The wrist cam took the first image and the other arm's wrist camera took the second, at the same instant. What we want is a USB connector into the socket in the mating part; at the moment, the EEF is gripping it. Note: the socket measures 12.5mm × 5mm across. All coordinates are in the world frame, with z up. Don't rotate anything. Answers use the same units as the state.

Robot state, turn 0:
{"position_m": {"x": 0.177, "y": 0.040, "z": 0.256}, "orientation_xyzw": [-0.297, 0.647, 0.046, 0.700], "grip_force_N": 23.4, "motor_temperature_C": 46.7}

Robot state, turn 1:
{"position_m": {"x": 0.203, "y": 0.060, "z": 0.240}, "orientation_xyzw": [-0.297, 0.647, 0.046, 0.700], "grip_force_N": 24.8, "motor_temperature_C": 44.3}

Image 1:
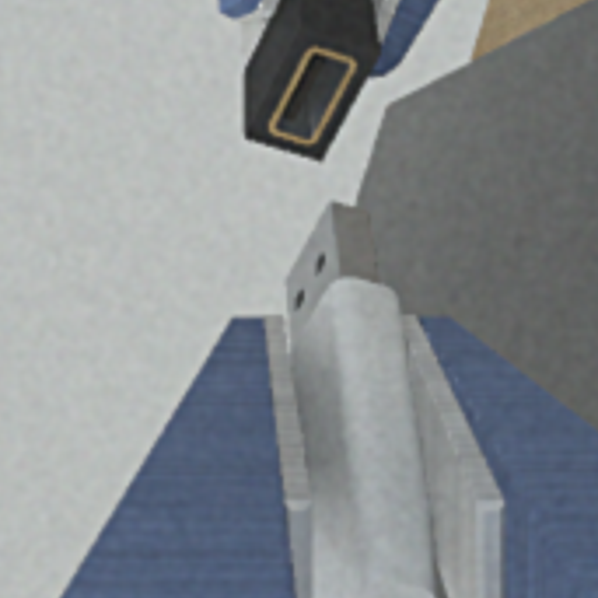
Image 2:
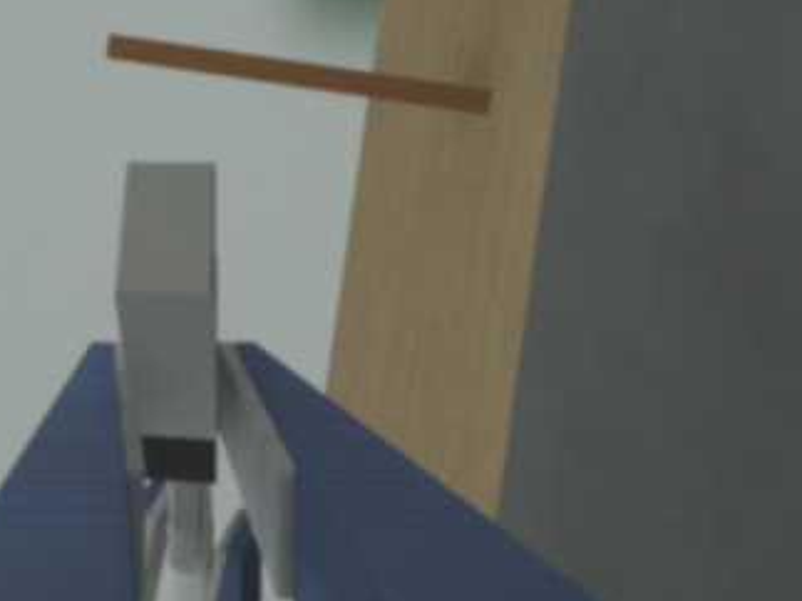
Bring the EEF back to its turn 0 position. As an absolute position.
{"x": 0.177, "y": 0.040, "z": 0.256}
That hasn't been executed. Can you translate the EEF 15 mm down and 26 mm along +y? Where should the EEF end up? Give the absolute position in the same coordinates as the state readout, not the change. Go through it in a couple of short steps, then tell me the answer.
Now at {"x": 0.203, "y": 0.060, "z": 0.240}
Move by {"x": 0.000, "y": 0.026, "z": -0.015}
x: 0.203 + 0.000 = 0.203
y: 0.060 + 0.026 = 0.086
z: 0.240 - 0.015 = 0.225
=> {"x": 0.203, "y": 0.086, "z": 0.225}
